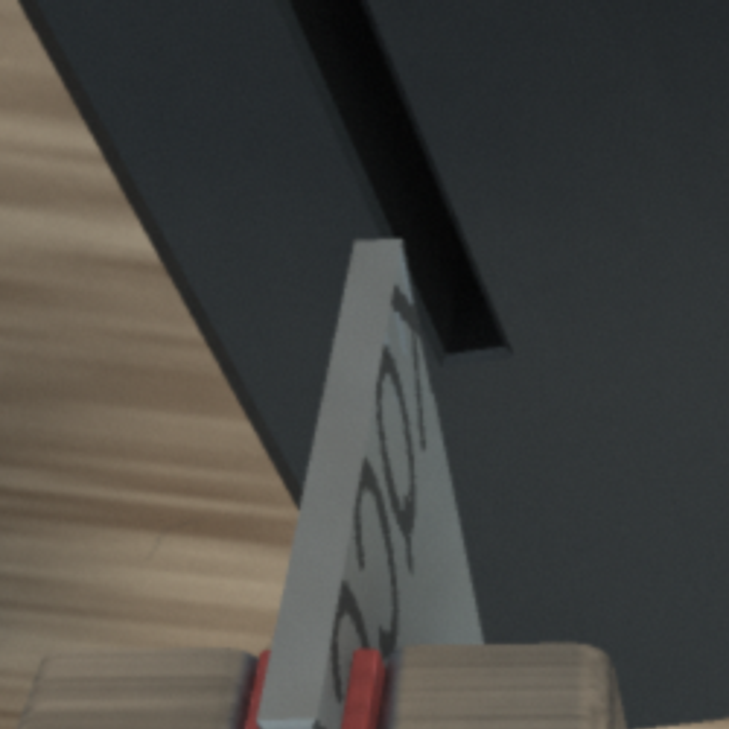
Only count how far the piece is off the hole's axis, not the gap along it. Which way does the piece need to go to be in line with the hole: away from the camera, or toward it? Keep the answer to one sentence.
It needs to go toward the camera.
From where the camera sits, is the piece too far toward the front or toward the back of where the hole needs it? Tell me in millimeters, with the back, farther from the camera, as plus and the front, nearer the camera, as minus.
+3 mm
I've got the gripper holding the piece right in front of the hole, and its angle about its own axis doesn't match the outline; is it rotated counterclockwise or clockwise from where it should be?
It's rotated 9° clockwise from where it should be.
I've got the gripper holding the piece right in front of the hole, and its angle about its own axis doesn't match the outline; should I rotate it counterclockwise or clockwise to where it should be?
Rotate it 9° counterclockwise.
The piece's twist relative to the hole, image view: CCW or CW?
CW
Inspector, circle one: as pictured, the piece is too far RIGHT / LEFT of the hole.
Right
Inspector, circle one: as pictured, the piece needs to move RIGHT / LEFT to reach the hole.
Left
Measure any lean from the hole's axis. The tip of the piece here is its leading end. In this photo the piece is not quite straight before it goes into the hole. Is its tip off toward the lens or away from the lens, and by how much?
Away from the lens, 8°
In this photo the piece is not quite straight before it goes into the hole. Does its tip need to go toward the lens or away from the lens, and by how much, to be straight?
Toward the lens, 8°
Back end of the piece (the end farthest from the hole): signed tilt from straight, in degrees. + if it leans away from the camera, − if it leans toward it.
-8°
